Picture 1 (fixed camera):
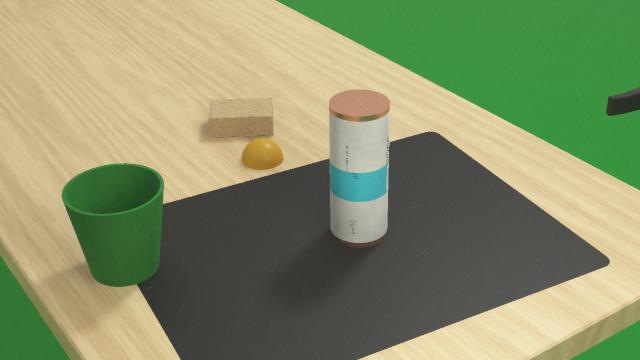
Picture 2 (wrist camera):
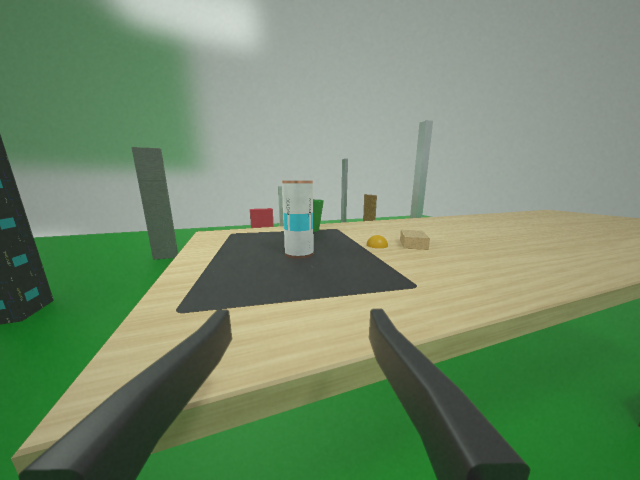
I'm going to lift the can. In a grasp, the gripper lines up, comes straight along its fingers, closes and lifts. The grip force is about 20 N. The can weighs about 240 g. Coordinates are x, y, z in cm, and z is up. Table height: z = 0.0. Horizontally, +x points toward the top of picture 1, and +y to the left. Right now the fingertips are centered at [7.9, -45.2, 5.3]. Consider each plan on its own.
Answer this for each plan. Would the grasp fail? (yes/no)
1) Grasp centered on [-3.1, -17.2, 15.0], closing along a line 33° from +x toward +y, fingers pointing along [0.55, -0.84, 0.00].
yes
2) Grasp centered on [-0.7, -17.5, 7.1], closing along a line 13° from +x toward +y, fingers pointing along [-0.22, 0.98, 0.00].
yes
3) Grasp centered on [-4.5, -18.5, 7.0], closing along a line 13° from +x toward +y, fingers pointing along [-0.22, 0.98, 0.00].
yes
